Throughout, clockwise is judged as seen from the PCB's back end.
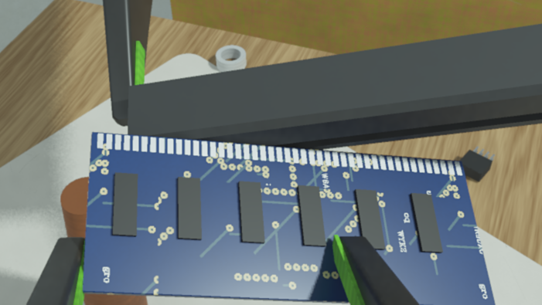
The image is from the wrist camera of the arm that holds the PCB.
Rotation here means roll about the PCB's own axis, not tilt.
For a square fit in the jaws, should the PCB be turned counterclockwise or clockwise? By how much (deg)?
11 degrees counterclockwise
